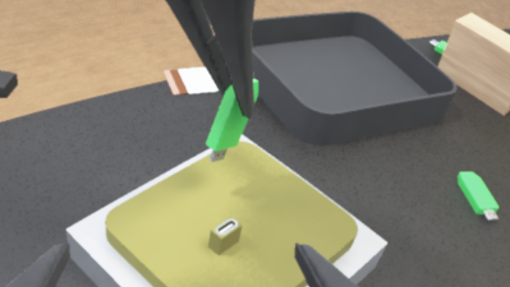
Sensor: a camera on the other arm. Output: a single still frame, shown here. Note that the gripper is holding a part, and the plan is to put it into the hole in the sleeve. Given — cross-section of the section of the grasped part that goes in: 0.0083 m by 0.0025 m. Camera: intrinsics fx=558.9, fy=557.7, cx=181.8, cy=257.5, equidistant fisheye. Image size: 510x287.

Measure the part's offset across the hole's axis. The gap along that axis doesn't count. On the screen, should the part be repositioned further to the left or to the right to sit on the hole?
It should be repositioned further to the right.
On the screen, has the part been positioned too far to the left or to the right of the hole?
It has been positioned too far to the left.
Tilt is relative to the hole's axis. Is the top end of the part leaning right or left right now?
Right
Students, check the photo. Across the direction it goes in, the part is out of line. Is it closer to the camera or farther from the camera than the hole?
Farther
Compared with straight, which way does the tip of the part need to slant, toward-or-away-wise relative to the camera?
Away from the camera
